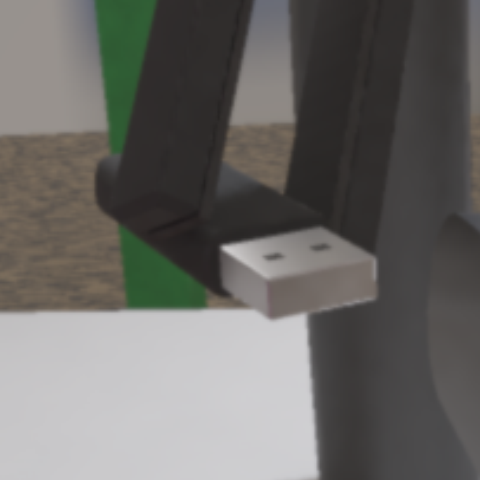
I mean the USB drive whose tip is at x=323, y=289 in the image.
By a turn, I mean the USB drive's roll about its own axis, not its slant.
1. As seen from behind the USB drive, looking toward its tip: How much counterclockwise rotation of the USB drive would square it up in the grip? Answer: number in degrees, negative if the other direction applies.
+31

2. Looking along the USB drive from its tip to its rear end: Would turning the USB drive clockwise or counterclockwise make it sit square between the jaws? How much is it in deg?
clockwise, 31 degrees

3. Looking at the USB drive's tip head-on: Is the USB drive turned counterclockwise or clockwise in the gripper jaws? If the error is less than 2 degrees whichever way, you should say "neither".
counterclockwise

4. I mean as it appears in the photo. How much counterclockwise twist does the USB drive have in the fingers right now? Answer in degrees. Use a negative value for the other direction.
+31
